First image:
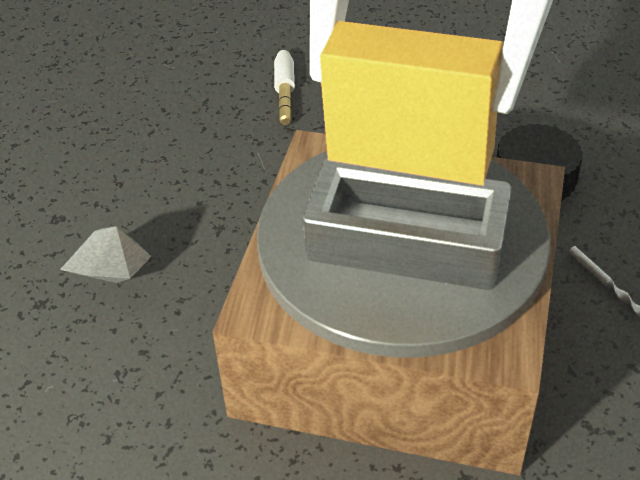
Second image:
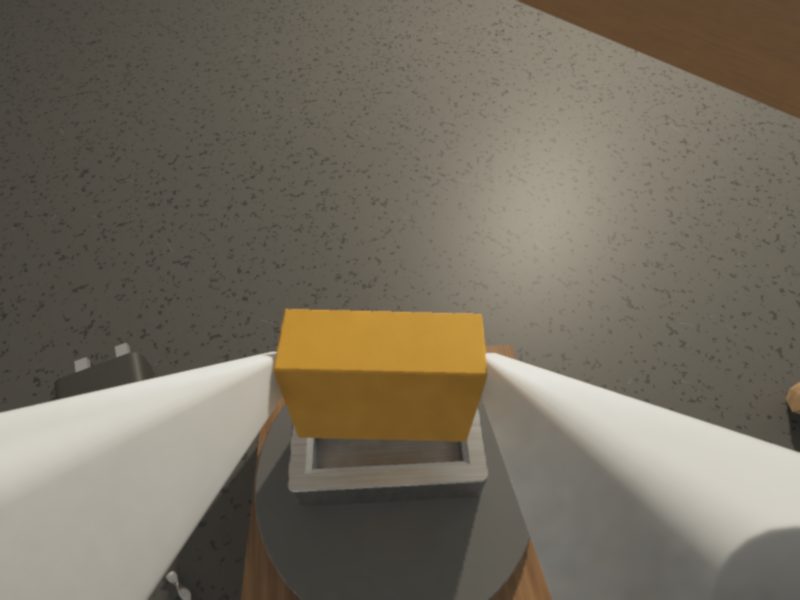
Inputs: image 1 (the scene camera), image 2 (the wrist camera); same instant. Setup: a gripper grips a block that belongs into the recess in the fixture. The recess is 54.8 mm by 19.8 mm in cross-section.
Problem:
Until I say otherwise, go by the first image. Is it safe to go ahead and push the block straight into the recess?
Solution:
Not yet. Swing the block's upper end 2° right, pivoting on its leading end. Turn it 4° counterclockwise, as seen from its upper end. Then guide it straight in.
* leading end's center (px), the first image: [410, 155]
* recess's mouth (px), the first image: [408, 200]
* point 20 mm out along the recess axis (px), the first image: [410, 159]
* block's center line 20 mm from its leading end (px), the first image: [410, 110]
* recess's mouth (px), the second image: [386, 436]
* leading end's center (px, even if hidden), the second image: [383, 412]
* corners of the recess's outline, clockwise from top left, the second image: [313, 415], [457, 407], [464, 459], [311, 467]
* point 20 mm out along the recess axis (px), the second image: [384, 415]
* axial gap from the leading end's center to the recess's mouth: 0.0221 m
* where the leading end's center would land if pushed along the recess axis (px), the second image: [386, 436]
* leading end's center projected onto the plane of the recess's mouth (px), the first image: [408, 201]
